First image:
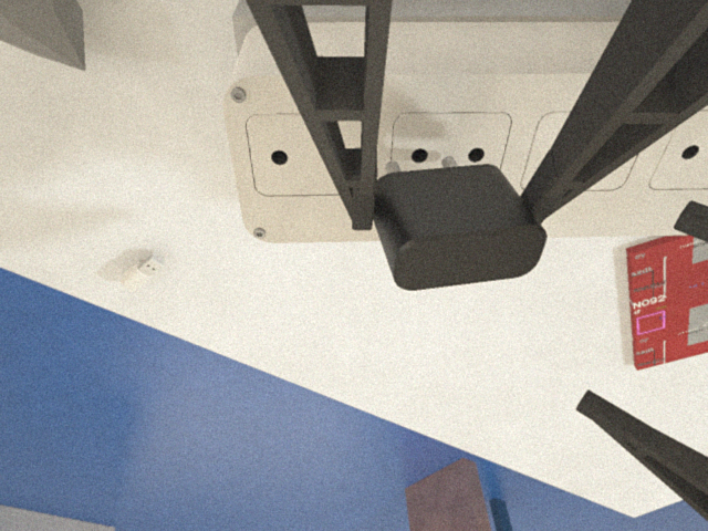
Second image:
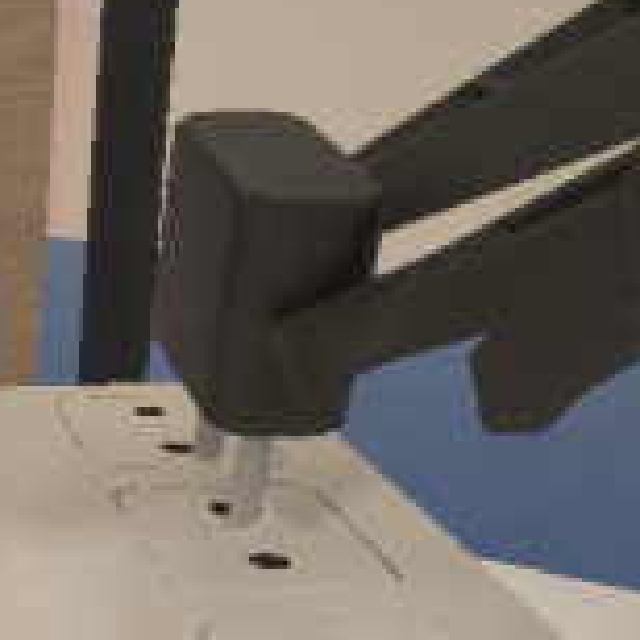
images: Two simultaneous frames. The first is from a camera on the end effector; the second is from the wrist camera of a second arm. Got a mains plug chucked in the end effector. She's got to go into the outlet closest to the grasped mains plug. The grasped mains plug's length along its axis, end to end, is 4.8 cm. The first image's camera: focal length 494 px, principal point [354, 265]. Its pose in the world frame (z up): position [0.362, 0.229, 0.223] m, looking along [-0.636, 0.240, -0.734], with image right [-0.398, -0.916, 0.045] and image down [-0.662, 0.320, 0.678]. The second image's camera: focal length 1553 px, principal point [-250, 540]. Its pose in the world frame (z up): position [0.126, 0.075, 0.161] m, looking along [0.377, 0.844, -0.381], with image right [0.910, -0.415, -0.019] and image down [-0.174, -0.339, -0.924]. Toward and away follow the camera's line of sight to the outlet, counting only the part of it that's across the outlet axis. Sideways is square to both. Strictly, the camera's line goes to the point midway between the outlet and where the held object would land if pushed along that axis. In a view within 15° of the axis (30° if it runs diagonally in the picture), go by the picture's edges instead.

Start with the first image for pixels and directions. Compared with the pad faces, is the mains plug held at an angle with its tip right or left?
left
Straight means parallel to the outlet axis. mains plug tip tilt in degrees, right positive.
-7
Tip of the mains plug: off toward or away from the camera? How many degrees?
Toward, 3°
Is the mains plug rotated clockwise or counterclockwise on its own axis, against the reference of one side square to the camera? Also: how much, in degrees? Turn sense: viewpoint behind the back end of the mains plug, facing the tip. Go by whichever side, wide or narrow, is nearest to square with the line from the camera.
clockwise, 29°
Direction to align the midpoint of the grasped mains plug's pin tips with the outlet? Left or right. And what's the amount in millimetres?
right, 9.5 mm
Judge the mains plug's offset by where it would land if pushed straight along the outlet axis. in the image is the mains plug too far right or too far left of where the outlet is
too far left
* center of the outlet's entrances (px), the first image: [447, 155]
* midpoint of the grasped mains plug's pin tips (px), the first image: [419, 163]
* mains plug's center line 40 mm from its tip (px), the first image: [460, 240]
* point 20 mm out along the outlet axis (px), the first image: [460, 189]
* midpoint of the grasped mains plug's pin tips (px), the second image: [224, 486]
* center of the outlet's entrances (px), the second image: [248, 534]
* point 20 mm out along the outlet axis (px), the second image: [263, 395]
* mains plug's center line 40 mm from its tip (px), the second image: [265, 215]
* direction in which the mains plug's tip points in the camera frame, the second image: [0.02, 0.86, 0.50]
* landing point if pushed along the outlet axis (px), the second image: [222, 508]
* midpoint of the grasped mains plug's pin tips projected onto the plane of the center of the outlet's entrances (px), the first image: [418, 157]
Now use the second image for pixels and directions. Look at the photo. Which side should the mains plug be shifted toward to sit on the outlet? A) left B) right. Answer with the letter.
B
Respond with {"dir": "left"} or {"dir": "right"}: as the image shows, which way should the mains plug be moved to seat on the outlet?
{"dir": "right"}
